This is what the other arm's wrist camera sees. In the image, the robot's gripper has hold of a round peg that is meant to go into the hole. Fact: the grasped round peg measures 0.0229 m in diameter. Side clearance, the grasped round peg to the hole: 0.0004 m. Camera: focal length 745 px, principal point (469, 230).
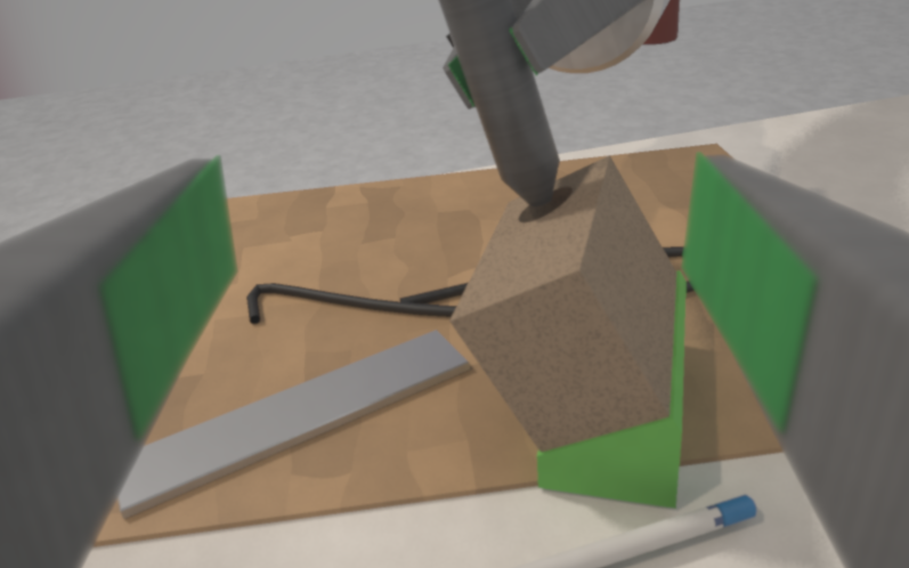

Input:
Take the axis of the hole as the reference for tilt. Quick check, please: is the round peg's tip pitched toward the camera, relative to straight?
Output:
No
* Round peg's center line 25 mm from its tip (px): (520, 140)
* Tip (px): (540, 200)
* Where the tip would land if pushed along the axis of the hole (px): (545, 208)
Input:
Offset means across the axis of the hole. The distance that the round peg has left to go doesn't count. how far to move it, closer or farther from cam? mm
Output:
farther, 3.8 mm
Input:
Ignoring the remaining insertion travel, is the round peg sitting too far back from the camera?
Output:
No.
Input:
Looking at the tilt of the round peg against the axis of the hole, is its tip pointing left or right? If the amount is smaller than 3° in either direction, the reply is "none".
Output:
Left
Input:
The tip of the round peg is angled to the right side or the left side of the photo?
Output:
It is angled to the left side.
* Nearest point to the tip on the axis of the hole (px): (540, 197)
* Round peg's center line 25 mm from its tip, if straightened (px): (506, 145)
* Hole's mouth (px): (545, 204)
